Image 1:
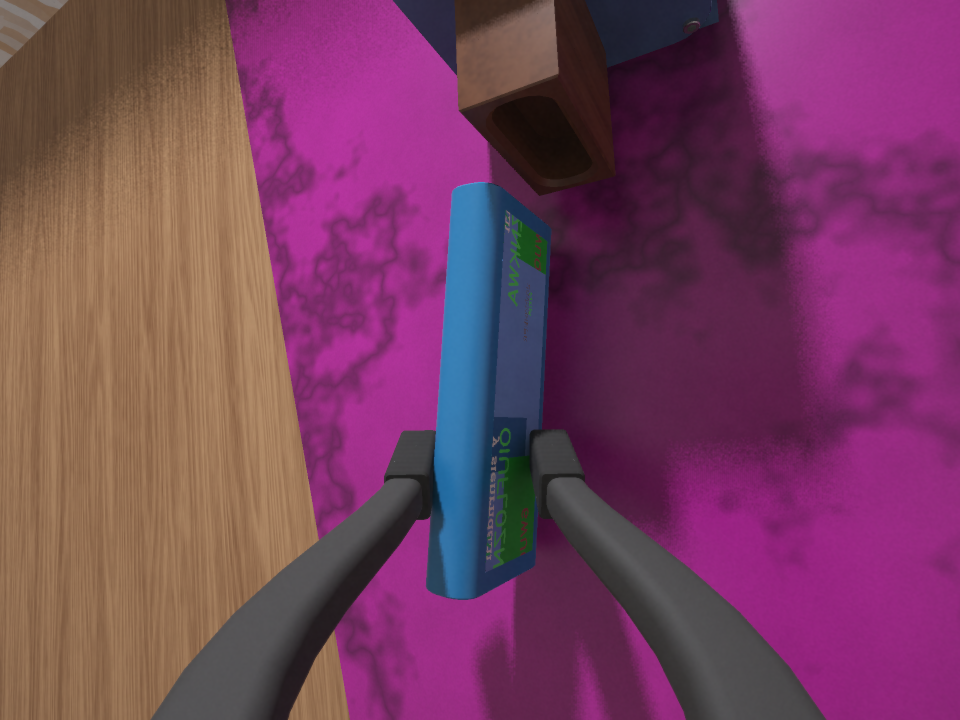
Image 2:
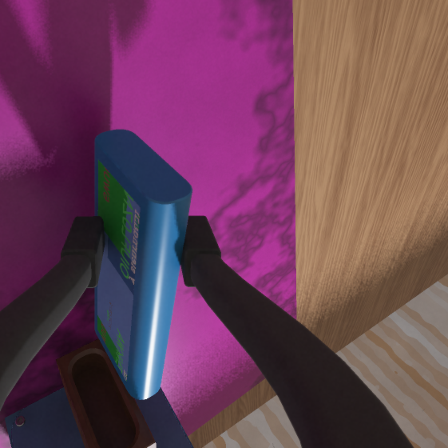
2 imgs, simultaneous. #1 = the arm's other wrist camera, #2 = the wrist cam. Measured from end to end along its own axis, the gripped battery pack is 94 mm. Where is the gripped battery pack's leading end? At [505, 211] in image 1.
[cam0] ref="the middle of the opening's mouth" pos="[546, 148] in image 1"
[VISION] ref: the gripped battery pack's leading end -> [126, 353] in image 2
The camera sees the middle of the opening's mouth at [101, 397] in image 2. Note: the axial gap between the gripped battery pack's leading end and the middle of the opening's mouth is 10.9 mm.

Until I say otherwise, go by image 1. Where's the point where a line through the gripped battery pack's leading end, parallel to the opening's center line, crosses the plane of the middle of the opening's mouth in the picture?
[503, 173]

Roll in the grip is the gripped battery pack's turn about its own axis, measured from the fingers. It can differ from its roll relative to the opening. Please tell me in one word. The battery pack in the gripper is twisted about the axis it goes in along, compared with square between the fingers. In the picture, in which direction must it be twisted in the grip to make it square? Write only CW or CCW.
CW

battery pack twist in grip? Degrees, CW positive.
-30°

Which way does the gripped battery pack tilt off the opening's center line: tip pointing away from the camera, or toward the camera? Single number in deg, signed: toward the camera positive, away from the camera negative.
2

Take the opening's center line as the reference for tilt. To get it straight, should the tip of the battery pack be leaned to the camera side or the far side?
Lean it 2° to the far side.

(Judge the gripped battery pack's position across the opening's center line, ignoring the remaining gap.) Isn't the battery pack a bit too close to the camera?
No

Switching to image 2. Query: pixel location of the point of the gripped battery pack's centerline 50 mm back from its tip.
[132, 268]

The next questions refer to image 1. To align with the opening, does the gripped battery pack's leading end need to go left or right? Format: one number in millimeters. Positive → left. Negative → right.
-11

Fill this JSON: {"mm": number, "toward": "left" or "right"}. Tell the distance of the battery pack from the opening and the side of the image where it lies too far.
{"mm": 11, "toward": "left"}

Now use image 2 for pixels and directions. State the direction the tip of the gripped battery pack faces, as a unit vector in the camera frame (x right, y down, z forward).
[-0.06, 0.83, 0.55]

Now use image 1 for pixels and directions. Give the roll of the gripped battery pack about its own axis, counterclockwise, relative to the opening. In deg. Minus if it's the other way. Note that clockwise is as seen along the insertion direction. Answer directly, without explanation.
3

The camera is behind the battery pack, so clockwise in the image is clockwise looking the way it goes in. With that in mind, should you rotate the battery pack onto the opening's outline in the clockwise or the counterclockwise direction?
Rotate it in the clockwise direction.

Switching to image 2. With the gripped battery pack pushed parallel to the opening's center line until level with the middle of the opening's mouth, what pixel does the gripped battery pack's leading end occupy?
[127, 367]

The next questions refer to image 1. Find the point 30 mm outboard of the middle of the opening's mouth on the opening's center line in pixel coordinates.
[553, 265]

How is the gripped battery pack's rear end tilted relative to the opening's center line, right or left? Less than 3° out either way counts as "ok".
left

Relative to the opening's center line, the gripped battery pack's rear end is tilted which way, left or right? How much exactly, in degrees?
left, 6°

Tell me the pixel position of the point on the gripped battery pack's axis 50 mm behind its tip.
[495, 399]

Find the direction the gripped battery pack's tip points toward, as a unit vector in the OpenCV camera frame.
[0.06, -0.99, 0.09]

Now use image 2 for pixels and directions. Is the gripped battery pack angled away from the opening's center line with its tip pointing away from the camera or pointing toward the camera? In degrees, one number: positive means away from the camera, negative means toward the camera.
-2

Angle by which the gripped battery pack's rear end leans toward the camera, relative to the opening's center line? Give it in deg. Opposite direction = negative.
-2
